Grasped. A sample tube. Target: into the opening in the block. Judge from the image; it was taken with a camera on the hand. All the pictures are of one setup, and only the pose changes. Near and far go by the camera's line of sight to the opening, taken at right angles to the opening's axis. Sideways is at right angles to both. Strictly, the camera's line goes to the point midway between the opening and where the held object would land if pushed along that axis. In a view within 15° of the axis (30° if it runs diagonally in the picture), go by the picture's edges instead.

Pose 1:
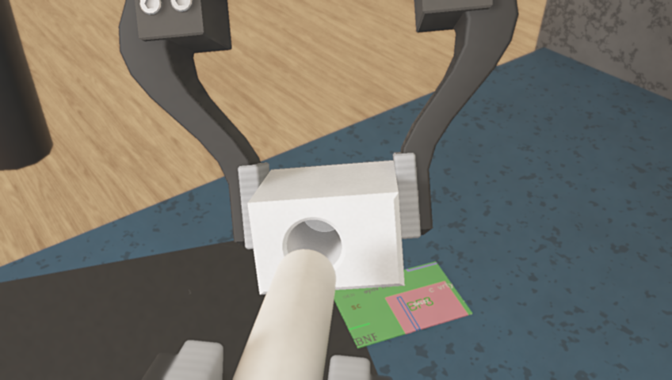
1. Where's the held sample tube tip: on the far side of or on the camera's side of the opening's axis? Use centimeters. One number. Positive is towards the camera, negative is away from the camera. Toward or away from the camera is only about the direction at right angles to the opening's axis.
0.0
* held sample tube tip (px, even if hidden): (306, 276)
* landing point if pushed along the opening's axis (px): (313, 247)
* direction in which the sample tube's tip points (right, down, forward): [0.05, -0.27, 0.96]

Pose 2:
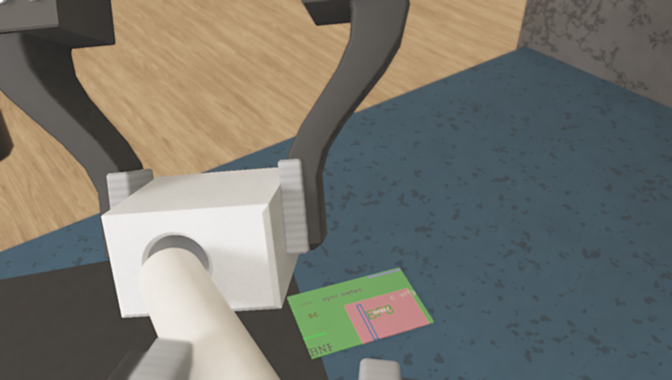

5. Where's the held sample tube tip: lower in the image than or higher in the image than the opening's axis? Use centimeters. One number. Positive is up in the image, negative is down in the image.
0.0
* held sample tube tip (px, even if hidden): (170, 275)
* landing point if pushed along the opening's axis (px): (178, 266)
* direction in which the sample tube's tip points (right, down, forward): [-0.45, -0.27, 0.85]

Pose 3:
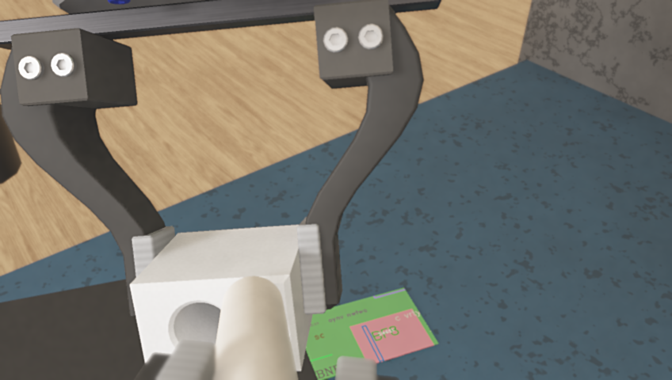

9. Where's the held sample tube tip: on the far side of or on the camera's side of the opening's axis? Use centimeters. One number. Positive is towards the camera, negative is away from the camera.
1.3
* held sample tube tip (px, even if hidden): (252, 304)
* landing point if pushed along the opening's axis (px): (255, 298)
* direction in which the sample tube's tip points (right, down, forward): [-0.15, -0.12, 0.98]

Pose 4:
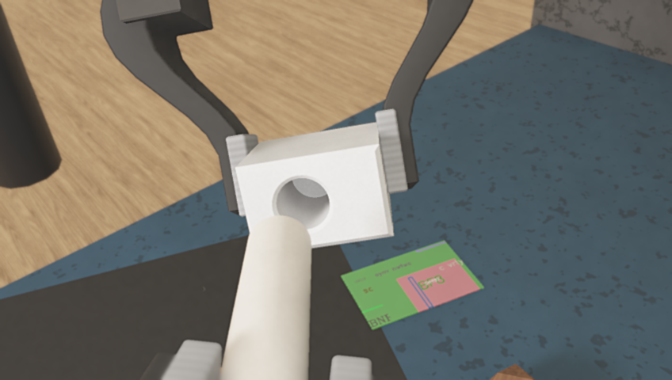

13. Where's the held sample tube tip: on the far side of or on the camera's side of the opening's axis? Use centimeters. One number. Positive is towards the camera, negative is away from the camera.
-0.1
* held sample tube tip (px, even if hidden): (280, 240)
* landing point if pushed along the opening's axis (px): (295, 205)
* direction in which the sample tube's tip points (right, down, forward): [-0.03, -0.45, 0.89]

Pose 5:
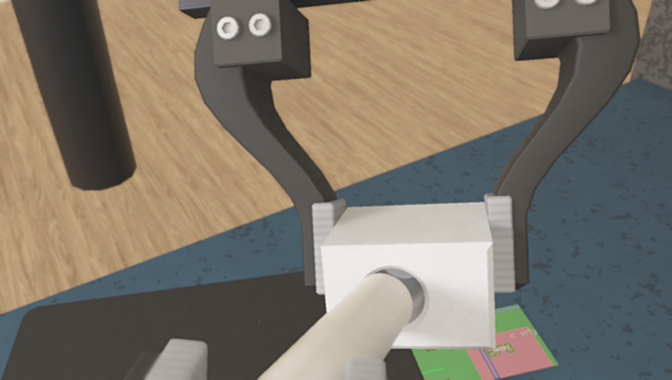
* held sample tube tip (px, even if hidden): (383, 301)
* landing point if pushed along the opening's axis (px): (384, 298)
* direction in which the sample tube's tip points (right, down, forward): [0.34, -0.16, 0.93]

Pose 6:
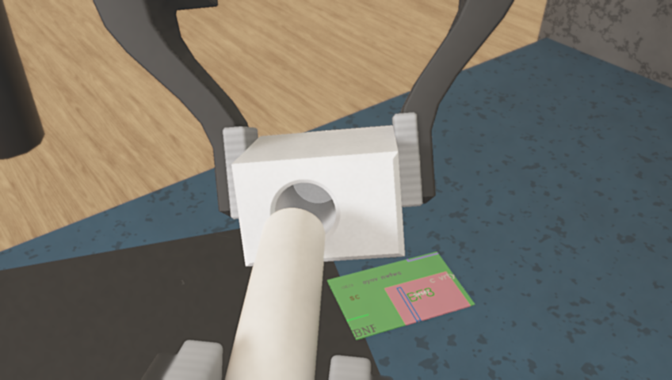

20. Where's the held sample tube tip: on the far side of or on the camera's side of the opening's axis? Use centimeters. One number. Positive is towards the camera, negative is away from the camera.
-0.2
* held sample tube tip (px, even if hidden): (294, 232)
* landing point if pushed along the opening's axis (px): (298, 220)
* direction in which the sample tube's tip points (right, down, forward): [0.02, -0.50, 0.87]

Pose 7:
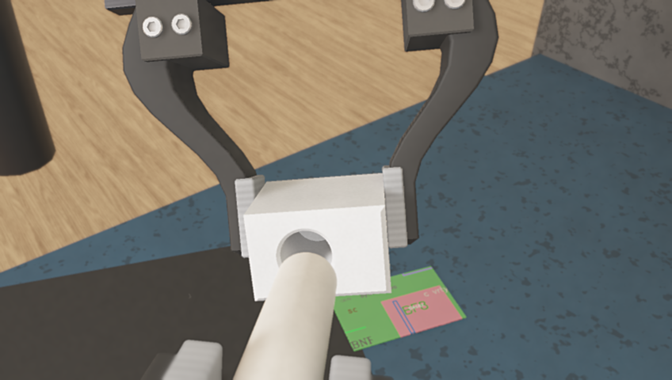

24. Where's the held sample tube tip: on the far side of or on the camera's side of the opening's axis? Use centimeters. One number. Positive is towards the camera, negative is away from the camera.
0.5
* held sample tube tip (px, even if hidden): (307, 279)
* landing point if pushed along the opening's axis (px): (317, 239)
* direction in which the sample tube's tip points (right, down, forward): [0.06, -0.25, 0.97]

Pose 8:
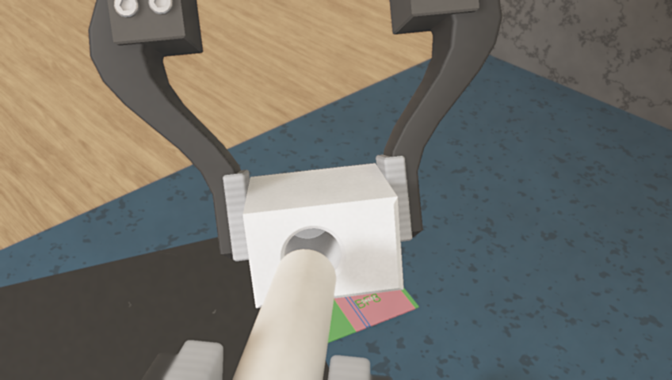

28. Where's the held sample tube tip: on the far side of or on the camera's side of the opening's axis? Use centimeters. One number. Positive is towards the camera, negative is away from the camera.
0.1
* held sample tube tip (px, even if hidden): (306, 276)
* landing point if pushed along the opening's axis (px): (304, 253)
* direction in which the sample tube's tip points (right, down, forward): [0.05, -0.27, 0.96]
